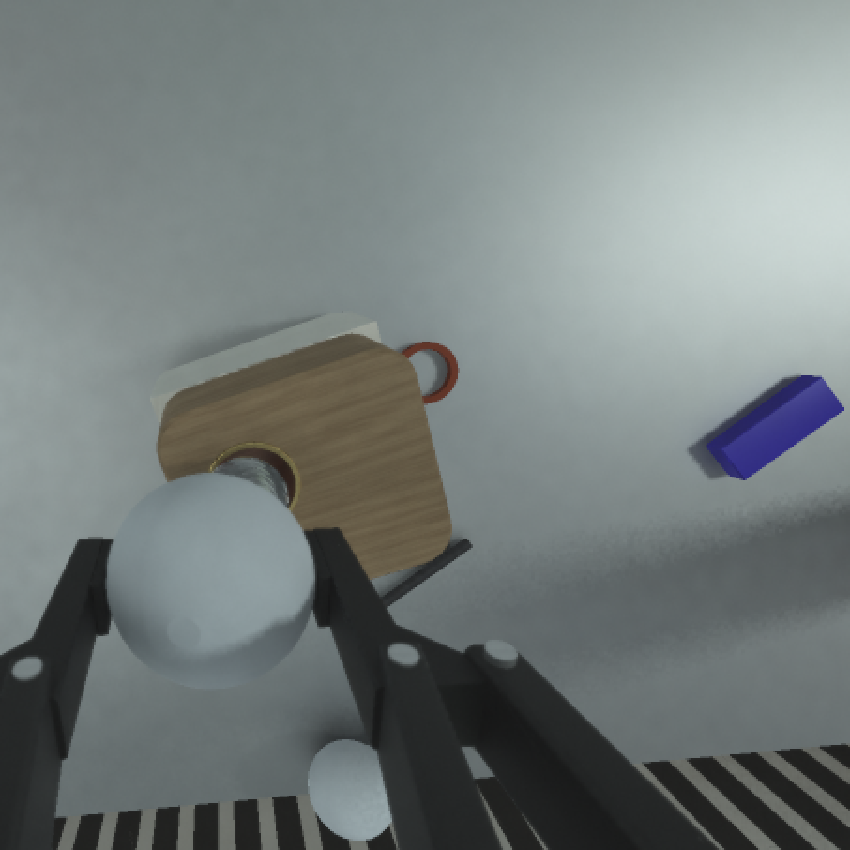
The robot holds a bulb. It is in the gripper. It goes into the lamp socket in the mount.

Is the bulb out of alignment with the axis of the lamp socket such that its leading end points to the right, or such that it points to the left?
right
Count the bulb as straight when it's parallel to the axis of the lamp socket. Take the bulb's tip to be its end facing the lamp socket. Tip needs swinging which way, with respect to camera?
Toward the camera.
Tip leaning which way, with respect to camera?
Away from the camera.
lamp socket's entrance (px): (253,488)
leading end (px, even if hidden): (247,495)
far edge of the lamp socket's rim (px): (261,525)
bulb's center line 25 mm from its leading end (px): (233,525)
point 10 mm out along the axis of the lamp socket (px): (256,501)
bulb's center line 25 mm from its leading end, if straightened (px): (256,533)
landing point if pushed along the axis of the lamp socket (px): (246,489)
